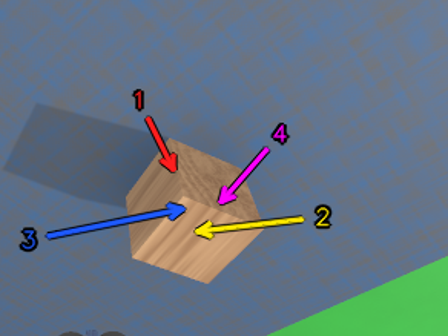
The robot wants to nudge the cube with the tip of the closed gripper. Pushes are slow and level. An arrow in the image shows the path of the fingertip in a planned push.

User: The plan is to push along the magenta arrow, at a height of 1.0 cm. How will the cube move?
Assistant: It slides, and turns clockwise by about 35° (seen from above).
